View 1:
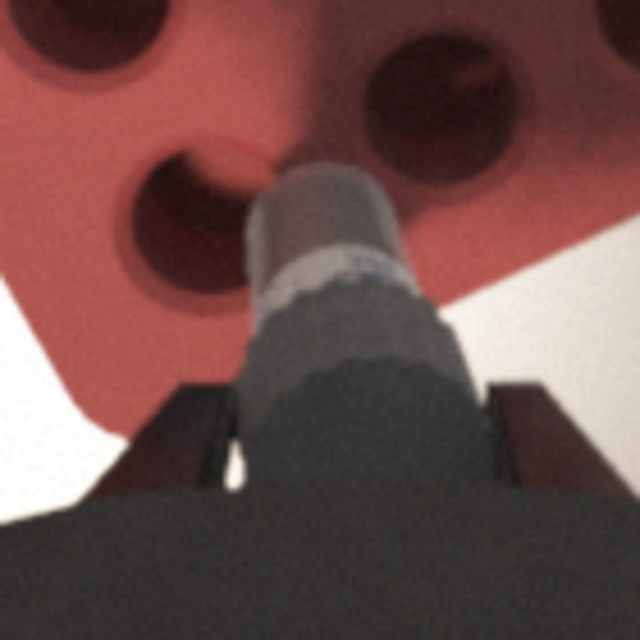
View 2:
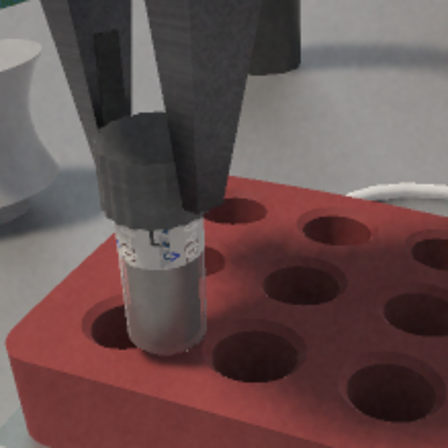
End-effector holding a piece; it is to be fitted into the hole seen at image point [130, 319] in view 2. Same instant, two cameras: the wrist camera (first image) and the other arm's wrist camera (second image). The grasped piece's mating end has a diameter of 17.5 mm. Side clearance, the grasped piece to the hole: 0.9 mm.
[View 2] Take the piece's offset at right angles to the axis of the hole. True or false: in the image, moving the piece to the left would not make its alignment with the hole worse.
True
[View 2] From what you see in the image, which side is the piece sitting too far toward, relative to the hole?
The right
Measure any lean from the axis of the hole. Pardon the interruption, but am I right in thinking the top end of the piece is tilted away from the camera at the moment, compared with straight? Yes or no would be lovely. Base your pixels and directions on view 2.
No
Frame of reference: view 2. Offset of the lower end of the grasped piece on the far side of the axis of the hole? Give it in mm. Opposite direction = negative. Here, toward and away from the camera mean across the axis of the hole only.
-10.9
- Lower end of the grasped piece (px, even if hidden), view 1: [321, 227]
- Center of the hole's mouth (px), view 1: [208, 226]
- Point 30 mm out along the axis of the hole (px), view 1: [181, 341]
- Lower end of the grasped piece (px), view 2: [167, 330]
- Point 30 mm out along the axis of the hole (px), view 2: [116, 206]
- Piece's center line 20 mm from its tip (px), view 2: [162, 258]
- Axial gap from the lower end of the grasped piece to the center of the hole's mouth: 3.5 mm
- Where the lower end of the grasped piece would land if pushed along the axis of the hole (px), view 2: [168, 342]
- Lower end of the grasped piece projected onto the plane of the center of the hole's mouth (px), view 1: [321, 217]
